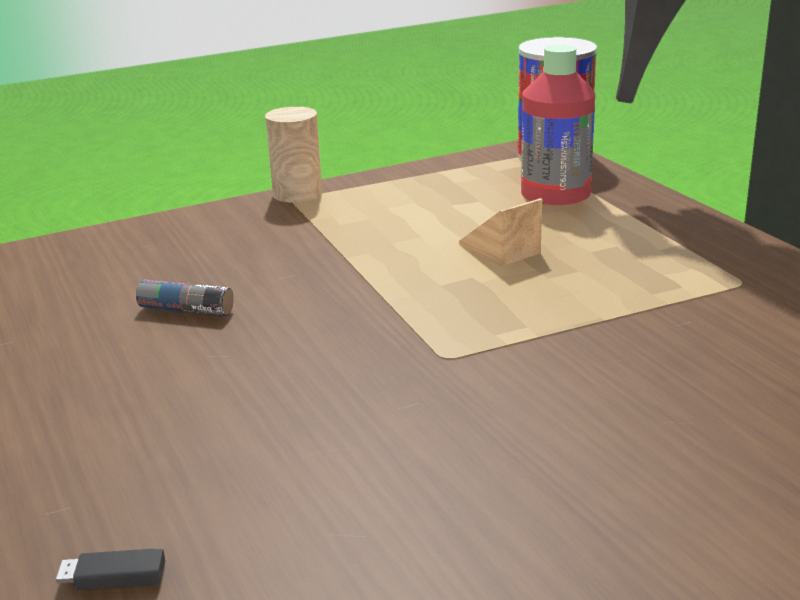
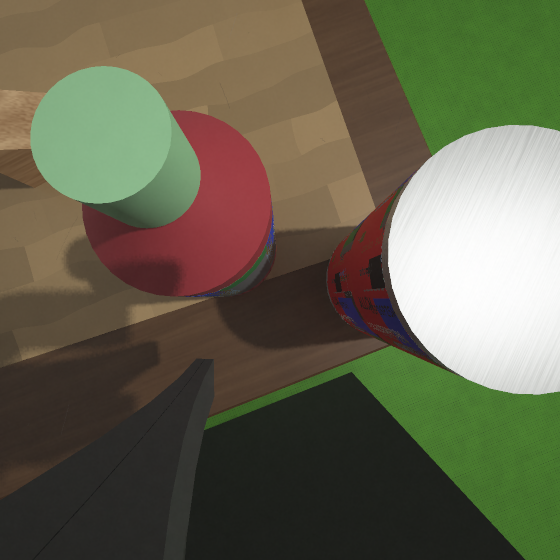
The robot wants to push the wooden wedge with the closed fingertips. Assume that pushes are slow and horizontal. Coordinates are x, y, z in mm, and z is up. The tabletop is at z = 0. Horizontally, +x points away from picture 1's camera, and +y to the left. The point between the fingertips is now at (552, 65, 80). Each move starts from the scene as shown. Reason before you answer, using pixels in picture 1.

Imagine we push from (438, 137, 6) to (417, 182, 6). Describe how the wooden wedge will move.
Center of mass: (505, 233)
Path: (558, 229) to (506, 241)
Looking along the push, its line passes 7 mm right of the center of mass.
Pushing on the right turns it counterclockwise.
Answer: It slides, and turns counterclockwise by about 20° (seen from above).

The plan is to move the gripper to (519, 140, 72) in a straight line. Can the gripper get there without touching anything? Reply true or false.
Path of the gripper's tip: (623, 101) to (544, 124)
Height above the table: 80 mm to 72 mm
After 25 mm, a finger hits the bottle at (593, 105).
Answer: false

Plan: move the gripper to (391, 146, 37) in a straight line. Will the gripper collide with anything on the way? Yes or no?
Path of the gripper's tip: (623, 101) to (555, 216)
Height above the table: 80 mm to 37 mm
Nothing is in the way.
Answer: No
